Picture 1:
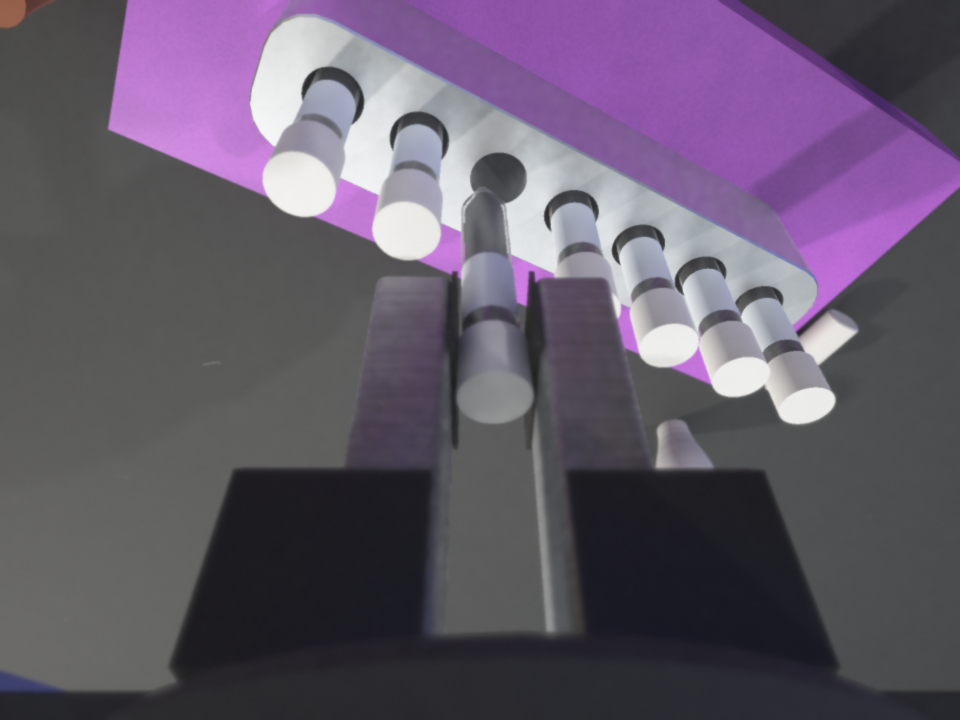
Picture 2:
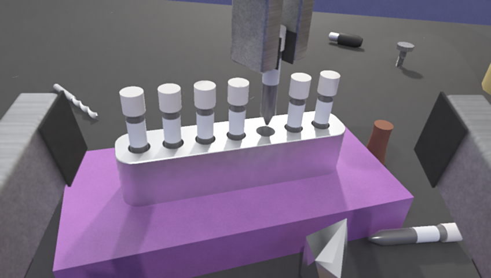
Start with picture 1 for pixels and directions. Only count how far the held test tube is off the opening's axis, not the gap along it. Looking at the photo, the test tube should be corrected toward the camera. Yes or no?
Yes

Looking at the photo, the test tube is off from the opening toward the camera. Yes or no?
No

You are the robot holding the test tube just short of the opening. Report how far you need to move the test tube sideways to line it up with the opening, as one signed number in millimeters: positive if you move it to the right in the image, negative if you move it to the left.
+3 mm

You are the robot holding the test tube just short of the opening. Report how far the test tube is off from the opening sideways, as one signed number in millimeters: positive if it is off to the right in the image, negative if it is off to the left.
-3 mm

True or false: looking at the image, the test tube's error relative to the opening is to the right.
False
